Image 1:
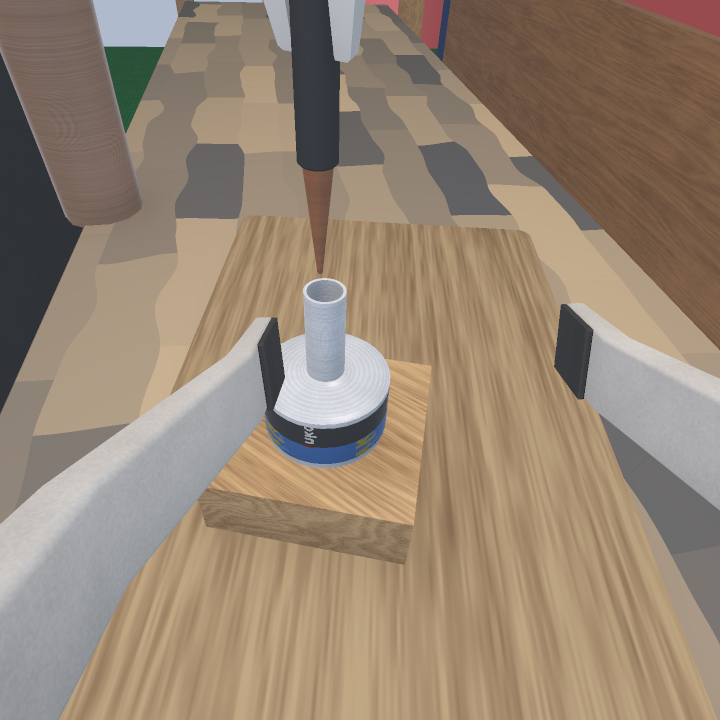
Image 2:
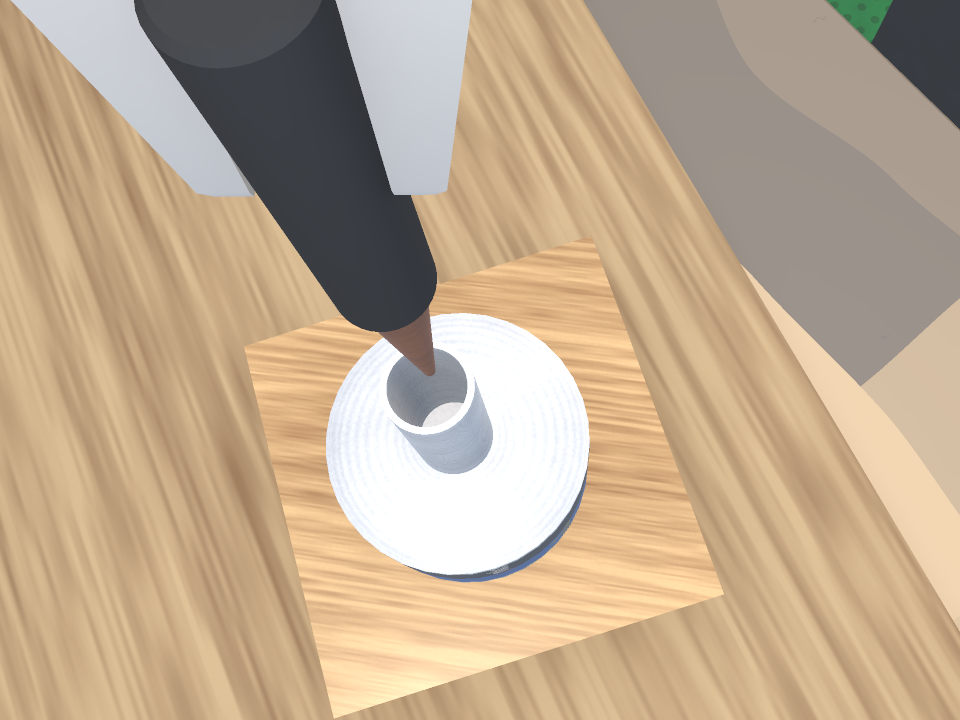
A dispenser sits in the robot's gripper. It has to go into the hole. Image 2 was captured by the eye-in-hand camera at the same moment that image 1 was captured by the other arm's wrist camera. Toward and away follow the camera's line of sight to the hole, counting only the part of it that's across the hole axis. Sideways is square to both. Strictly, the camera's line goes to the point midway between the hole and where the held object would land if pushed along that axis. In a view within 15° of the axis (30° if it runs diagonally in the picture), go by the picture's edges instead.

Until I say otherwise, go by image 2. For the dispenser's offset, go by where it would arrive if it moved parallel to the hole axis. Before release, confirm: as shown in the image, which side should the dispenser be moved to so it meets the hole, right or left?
Left

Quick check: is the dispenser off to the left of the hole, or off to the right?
It's off to the right.
